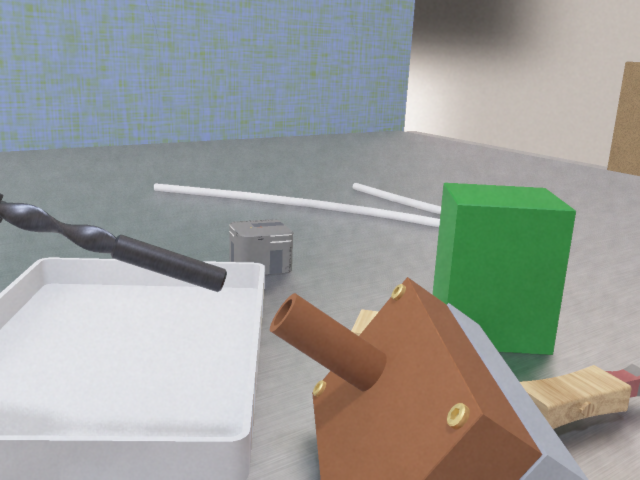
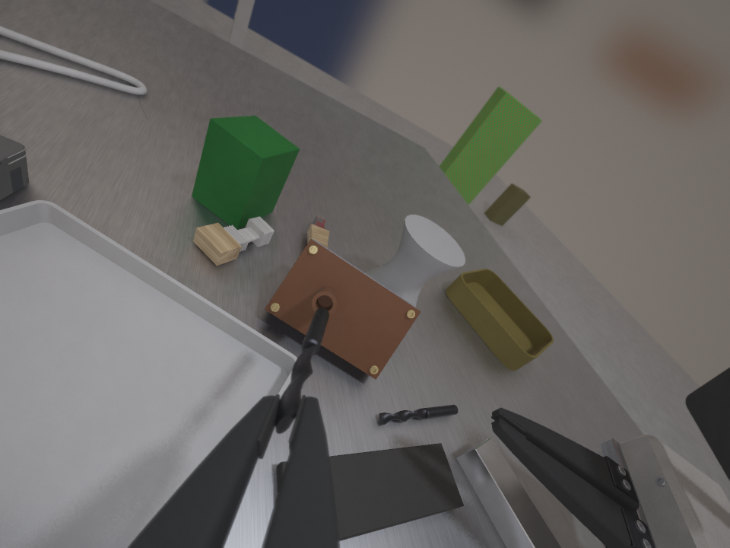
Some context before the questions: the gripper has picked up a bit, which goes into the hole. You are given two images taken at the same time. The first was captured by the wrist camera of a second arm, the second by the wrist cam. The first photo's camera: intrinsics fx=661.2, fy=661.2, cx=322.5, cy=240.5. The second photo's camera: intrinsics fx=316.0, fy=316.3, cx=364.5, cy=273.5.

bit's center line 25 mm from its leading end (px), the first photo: (144, 255)
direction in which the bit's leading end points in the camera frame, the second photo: [0.01, -0.29, 0.96]

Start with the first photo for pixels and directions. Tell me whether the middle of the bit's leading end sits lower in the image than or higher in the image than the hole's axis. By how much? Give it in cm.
0.21 cm lower

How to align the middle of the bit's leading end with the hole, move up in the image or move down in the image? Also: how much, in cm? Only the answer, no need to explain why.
0.21 cm up
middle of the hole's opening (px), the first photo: (282, 312)
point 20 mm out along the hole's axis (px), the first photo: (230, 277)
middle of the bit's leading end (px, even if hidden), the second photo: (322, 313)
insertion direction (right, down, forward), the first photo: [0.80, 0.56, 0.23]

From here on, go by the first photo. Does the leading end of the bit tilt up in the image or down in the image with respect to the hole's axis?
up

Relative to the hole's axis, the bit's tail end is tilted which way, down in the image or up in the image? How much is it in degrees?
15 degrees down
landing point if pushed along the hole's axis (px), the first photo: (279, 318)
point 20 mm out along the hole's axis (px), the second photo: (322, 309)
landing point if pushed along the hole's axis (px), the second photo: (324, 307)
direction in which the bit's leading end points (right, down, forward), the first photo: [0.92, 0.33, 0.23]
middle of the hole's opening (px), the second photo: (324, 303)
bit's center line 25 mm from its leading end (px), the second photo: (314, 337)
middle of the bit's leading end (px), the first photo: (223, 281)

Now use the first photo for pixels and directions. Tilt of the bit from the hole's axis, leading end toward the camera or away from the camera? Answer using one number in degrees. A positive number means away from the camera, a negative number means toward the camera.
-1

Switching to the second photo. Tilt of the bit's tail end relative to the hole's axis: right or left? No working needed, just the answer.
left

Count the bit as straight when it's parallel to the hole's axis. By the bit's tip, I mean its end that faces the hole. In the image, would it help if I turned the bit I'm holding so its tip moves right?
No

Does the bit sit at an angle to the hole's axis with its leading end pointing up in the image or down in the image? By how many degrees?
14 degrees up

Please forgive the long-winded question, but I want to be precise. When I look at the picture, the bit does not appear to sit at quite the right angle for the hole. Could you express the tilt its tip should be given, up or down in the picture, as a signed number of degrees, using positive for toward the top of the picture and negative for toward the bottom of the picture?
-14°
